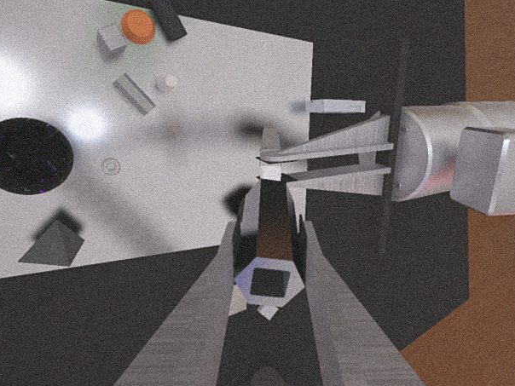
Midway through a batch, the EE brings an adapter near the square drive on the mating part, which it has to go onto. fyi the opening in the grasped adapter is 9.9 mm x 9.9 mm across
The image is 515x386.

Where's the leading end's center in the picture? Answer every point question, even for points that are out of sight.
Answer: x=270, y=198

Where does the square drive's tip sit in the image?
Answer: x=270, y=176

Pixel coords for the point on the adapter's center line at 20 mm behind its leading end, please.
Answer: x=269, y=227

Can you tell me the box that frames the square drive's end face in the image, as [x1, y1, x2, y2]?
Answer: [262, 168, 279, 185]

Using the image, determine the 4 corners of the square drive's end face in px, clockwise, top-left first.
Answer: x=262, y=168, x=279, y=168, x=278, y=185, x=262, y=184

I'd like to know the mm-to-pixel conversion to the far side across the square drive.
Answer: 2.1

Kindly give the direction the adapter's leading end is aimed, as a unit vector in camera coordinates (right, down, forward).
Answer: [-0.03, -0.46, 0.89]

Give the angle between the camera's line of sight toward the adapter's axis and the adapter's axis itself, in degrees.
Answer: 30

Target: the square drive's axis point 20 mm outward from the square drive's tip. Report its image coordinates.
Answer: x=270, y=189

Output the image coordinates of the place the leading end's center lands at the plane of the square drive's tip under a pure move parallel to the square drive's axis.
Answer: x=270, y=181

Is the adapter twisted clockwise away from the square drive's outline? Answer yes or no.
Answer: Yes

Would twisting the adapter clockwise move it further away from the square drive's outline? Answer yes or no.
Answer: Yes

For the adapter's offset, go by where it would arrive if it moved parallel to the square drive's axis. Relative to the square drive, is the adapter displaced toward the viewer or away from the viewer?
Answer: Away from the viewer

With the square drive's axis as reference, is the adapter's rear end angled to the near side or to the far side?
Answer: far side

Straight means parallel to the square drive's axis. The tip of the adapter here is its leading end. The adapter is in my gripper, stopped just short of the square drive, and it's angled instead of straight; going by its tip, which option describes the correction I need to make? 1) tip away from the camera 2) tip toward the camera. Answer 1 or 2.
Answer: 1

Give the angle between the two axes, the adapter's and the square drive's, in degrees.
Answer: 10
